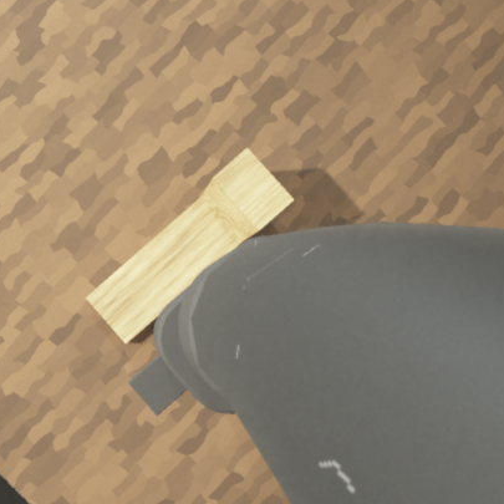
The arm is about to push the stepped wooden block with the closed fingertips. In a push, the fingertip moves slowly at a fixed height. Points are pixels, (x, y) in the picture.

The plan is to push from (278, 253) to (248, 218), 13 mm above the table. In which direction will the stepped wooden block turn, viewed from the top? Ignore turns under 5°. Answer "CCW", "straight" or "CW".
CCW
